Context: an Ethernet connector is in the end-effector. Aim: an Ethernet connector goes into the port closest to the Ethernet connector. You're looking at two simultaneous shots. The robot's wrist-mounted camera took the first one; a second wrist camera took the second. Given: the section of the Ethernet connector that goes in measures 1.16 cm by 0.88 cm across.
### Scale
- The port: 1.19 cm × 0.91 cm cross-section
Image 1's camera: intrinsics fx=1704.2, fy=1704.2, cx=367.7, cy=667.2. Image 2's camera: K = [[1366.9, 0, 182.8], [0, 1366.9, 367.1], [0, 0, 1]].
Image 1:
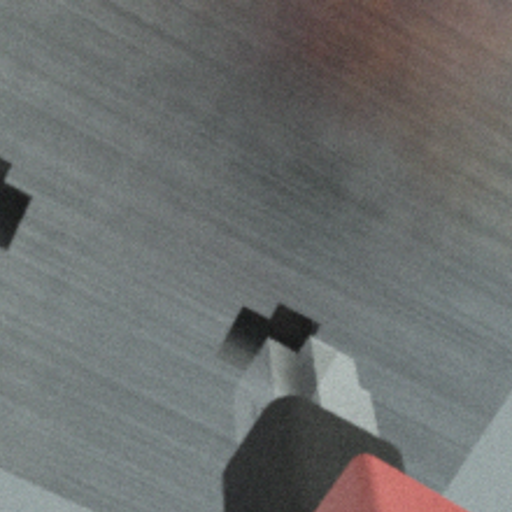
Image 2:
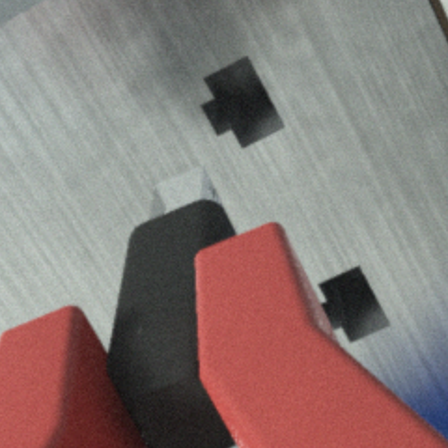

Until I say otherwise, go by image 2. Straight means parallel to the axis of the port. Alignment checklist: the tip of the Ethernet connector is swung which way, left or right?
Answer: right

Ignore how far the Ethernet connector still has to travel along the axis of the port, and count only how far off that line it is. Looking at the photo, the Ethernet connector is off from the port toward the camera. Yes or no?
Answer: No

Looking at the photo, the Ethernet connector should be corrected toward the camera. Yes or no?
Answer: Yes

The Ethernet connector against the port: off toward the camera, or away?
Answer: away

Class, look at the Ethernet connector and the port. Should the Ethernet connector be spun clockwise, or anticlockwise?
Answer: anticlockwise

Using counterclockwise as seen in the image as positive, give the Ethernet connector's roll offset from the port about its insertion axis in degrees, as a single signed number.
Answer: -3.3

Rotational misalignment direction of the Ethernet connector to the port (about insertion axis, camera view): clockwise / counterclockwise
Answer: clockwise

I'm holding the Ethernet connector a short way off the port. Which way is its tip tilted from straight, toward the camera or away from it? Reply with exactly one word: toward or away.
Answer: away

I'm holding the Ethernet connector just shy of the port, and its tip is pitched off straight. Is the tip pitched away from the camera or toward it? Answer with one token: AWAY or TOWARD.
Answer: AWAY

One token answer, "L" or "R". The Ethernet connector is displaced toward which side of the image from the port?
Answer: L

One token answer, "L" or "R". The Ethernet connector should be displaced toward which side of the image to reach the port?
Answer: R

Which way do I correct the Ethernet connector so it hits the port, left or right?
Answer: right
